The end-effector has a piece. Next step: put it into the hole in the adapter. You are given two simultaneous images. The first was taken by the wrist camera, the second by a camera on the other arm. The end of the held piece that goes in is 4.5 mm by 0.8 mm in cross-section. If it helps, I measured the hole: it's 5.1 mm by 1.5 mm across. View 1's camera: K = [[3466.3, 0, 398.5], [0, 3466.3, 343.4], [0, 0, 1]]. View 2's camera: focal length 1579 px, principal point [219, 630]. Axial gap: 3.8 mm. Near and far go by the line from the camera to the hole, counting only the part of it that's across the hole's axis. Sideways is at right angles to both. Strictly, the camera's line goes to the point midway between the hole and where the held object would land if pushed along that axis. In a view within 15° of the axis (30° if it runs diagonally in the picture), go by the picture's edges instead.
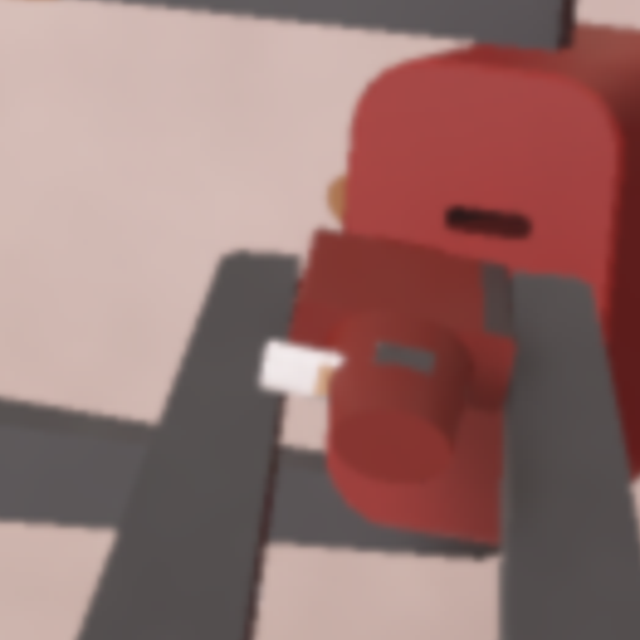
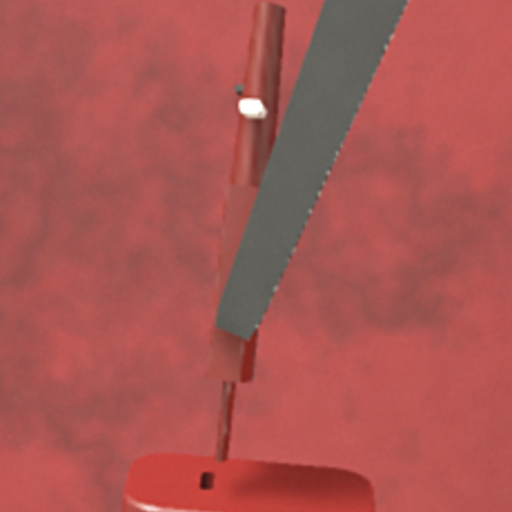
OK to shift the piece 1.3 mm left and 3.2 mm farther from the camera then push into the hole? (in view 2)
No. Tilt the piece's tail end 18° closer to the camera, pivoting on its tip. Roll it 7° counterclockwise, as seen from its tail end. Then make that move, and slide it straight in.
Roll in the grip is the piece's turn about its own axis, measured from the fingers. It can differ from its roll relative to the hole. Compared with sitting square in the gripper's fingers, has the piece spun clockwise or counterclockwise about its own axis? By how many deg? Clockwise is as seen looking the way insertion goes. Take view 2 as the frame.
7° clockwise
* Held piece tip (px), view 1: [408, 249]
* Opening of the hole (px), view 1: [487, 223]
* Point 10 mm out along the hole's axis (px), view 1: [430, 246]
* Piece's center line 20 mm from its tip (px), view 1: [402, 324]
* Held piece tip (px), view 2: [221, 460]
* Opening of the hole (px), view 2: [207, 480]
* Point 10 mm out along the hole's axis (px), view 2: [213, 392]
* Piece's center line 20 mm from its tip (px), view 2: [242, 265]
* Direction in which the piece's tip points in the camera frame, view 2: [-0.11, 0.98, 0.18]
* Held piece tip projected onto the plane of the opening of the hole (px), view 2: [218, 493]
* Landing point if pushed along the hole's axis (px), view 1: [430, 240]
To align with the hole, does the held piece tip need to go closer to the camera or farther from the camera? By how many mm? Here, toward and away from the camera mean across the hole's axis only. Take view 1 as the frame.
3.5 mm closer
